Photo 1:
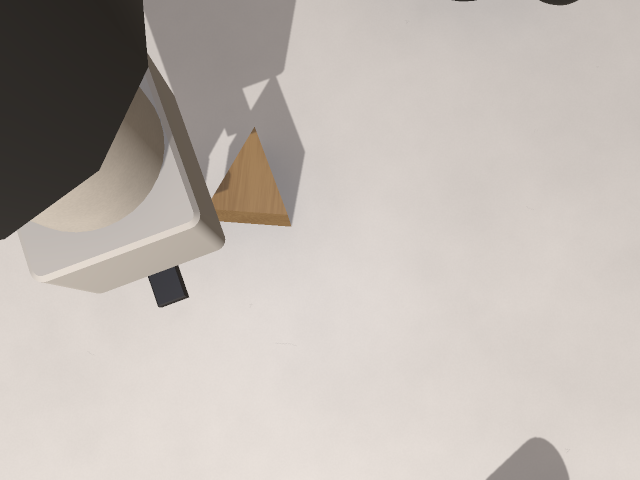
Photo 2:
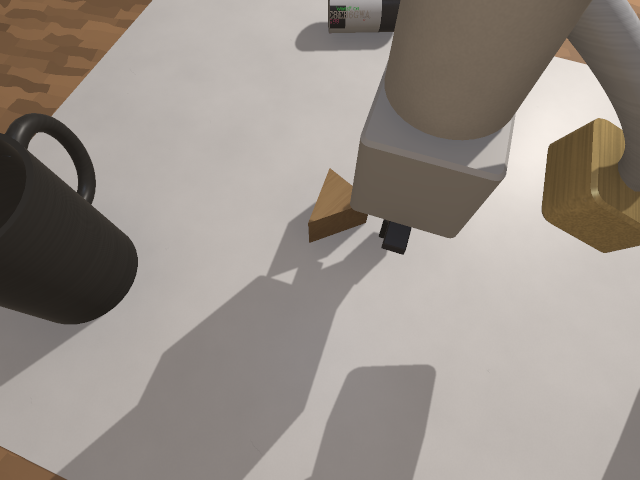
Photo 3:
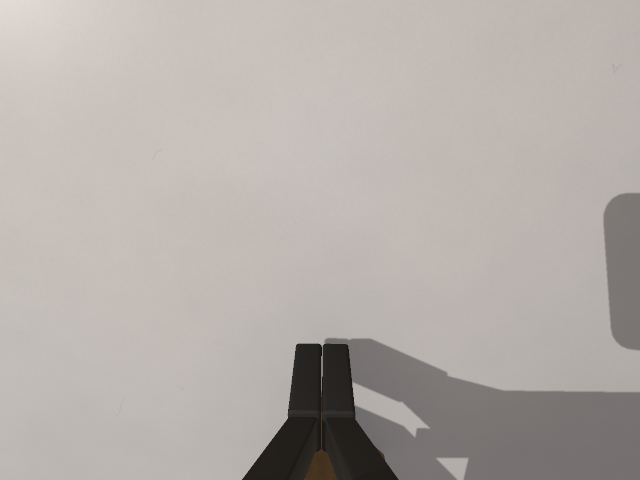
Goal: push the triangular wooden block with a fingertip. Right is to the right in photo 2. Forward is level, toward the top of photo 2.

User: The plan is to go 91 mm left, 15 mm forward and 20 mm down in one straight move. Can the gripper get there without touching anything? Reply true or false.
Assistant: false
